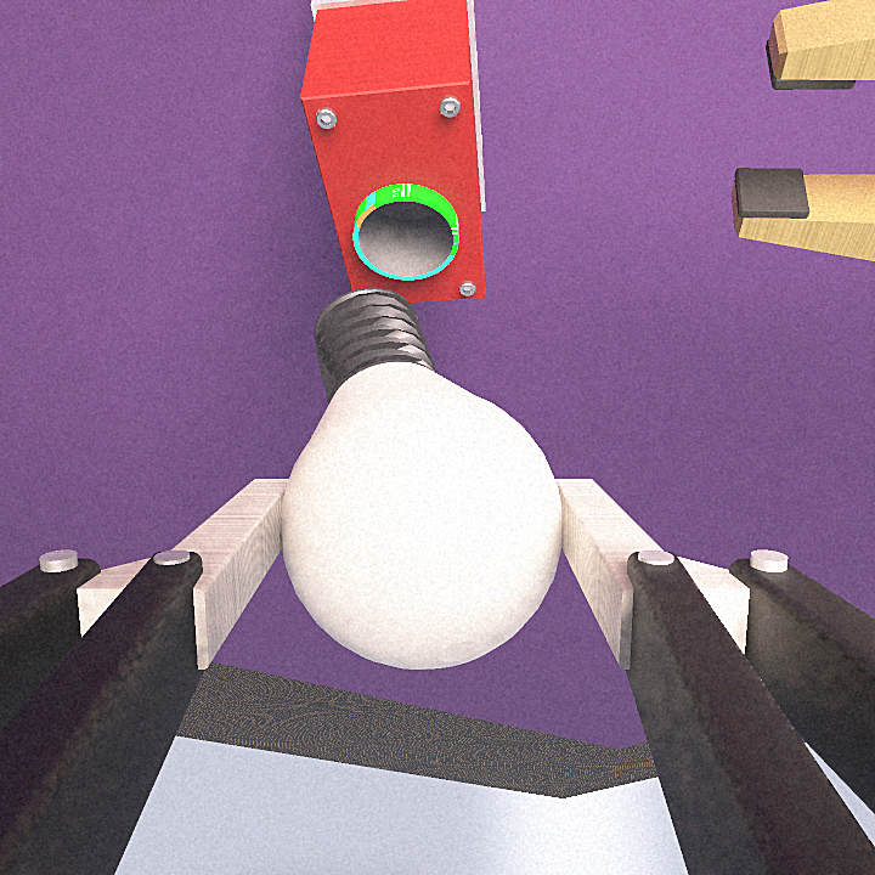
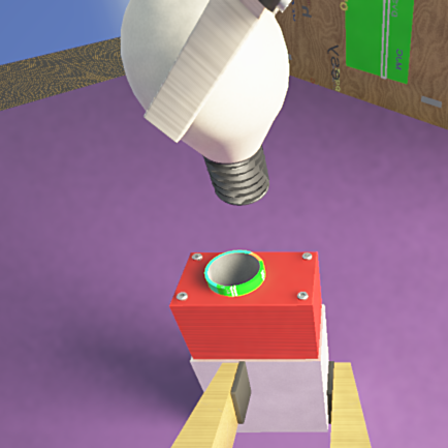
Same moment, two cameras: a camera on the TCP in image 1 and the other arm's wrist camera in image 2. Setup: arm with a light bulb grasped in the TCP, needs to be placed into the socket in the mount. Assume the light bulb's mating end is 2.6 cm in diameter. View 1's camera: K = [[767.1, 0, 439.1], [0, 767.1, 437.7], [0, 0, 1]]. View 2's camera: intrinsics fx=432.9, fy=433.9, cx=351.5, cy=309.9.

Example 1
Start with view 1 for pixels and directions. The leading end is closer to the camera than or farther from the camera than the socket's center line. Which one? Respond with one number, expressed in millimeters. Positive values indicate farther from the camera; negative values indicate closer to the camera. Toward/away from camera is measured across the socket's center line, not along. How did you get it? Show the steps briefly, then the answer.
View 1: leading end at (365, 326), socket at (406, 240)
View 2: leading end at (242, 186), socket at (234, 268)
Let g be the gap along the axis, d the offset away from view 1's camera, and s the offset to the right in view 1
s ≈ -9.5 mm
In view 1 it looks 20.7 mm out along the axis: 0.64 g + 0.77 d + 0.02 s = 20.7
In view 2 it looks 13.3 mm across the axis (right is positive): -0.85 d - 0.52 s = 13.3
Solving: g = 44.5 mm, d = -9.8 mm
Answer: -9.8
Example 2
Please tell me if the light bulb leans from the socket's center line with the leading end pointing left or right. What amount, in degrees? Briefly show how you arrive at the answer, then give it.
Leading end at (365, 326)
50 mm back along its center line: (412, 490)
If it were straight, that would be at (351, 504)
The difference has a component of 60.3 px right
At about 4.91 px/mm, that's 60.3 / 4.91 = 12.3 mm
Its rear end leans asin(12.3 / 50) = 14° that way, so its leading end points left
Answer: left, 14 degrees
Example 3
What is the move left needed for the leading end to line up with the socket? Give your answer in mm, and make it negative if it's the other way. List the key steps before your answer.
Leading end at (365, 326), socket at (406, 240)
Gap along the axis ≈ 44.3 mm
Pushed straight in, it lands at (374, 209)
Its miss has a component of 33.6 px left
Scale that way ≈ 3.56 px/mm
Offset = 33.6 / 3.56 = 9.4 mm
Answer: -9.4
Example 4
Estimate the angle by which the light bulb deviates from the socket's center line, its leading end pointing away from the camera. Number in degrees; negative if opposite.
5
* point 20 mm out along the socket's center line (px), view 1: (404, 289)
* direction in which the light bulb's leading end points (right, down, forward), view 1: [-0.25, -0.75, 0.61]
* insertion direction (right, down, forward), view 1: [0.00, -0.81, 0.58]
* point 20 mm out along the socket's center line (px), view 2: (226, 238)
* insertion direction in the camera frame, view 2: [0.01, 0.69, 0.73]
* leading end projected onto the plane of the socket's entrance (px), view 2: (258, 259)
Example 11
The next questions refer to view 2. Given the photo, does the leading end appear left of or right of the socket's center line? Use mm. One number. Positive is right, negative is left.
13.2
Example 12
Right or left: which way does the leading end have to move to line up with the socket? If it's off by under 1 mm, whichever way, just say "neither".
left
